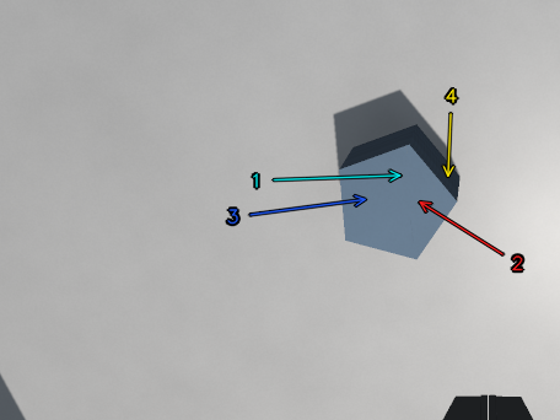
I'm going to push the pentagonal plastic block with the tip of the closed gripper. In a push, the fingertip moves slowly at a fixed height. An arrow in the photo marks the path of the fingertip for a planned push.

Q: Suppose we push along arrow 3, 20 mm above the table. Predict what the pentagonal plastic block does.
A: It slides along with almost no turn.
